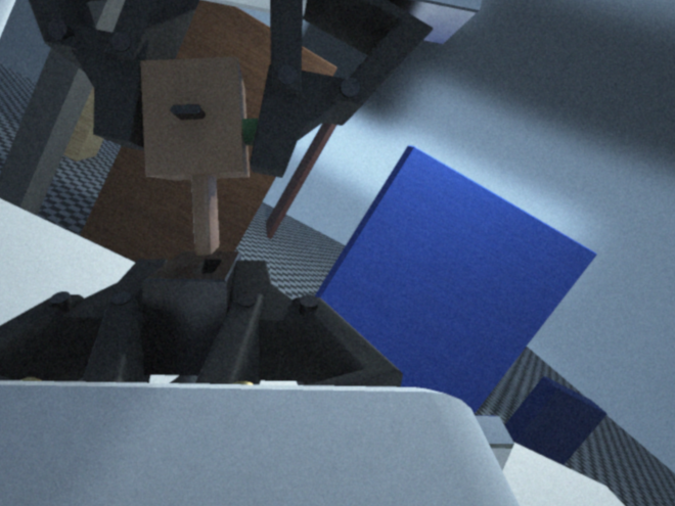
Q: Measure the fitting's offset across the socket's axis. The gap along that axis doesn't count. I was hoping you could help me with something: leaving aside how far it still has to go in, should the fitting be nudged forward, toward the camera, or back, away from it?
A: back
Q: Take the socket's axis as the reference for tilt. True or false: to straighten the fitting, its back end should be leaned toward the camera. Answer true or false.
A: true
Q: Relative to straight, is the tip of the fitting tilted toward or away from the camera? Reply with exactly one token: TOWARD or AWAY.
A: TOWARD
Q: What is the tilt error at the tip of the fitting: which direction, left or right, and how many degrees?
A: Right, 3°
